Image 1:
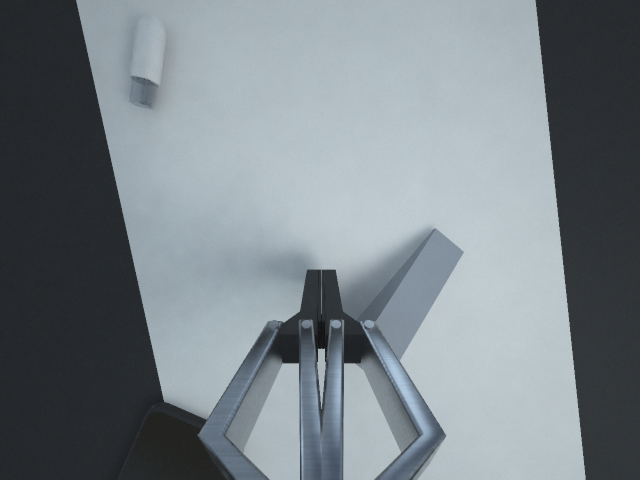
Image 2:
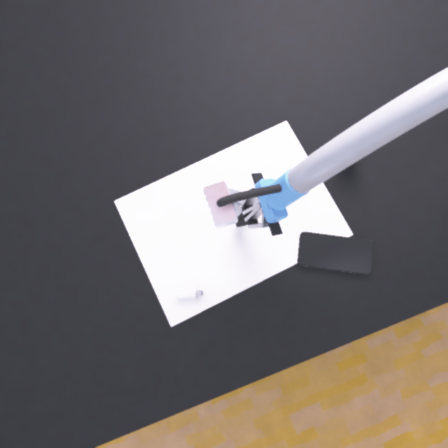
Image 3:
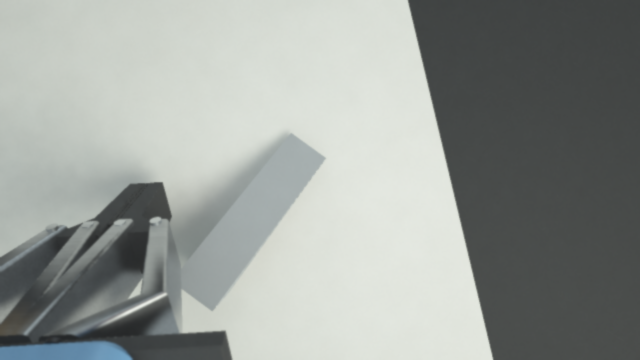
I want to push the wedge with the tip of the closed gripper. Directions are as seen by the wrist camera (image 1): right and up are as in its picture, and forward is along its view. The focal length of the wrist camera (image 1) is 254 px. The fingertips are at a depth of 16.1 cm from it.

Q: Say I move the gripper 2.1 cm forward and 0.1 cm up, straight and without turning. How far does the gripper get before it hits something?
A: About 1.0 cm

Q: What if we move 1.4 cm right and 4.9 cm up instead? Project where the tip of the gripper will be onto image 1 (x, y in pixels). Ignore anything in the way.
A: [342, 206]

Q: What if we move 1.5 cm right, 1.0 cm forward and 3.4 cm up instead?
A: [343, 229]
